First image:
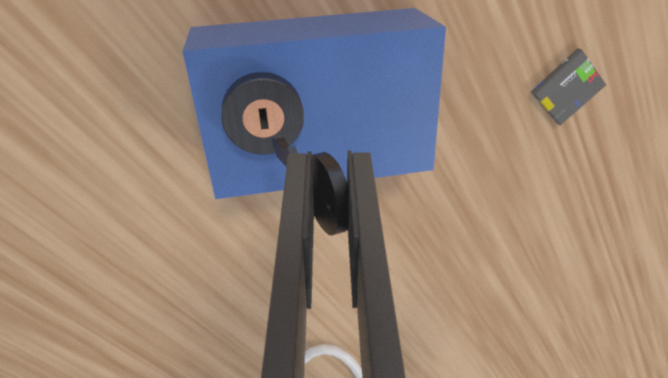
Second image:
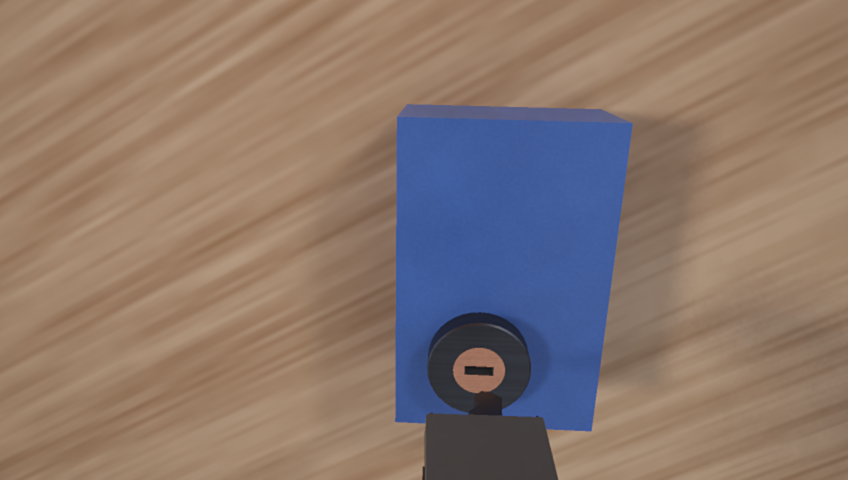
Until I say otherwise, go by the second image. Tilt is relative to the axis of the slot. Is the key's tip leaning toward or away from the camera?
It's leaning away from the camera.
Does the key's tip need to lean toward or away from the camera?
It needs to lean toward the camera.
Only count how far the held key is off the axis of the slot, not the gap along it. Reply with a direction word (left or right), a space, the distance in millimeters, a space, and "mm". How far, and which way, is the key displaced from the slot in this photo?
right 1 mm
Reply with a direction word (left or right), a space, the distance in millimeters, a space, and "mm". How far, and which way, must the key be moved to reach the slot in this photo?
left 1 mm
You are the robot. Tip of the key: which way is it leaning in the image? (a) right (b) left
a
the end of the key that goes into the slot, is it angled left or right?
right
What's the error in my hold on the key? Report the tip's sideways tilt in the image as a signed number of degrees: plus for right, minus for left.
3°
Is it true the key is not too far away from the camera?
Yes
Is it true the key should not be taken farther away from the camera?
No
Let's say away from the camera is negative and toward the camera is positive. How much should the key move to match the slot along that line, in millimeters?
-3 mm
